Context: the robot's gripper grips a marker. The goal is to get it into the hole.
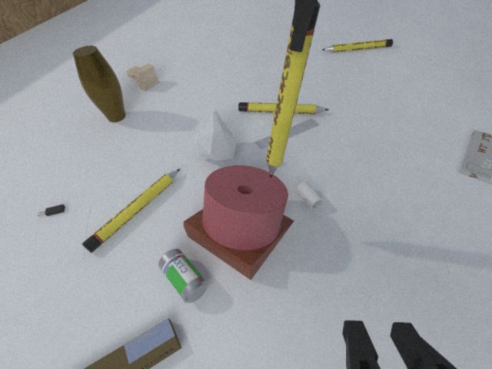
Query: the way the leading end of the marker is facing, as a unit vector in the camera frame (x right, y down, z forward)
[-0.10, 0.71, 0.69]
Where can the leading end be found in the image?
(270, 177)
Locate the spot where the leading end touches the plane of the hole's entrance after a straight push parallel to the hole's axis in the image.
(266, 194)
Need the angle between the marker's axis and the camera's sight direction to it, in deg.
48
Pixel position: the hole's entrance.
(245, 189)
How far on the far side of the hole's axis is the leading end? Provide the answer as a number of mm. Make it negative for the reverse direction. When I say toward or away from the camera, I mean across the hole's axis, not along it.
-1.6
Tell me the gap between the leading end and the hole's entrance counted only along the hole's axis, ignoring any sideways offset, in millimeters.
17.9
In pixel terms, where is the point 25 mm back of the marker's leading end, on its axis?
(275, 153)
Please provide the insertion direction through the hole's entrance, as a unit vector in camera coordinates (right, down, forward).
[-0.13, 0.82, 0.56]
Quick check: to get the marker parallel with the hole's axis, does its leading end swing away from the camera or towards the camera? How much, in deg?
10° towards
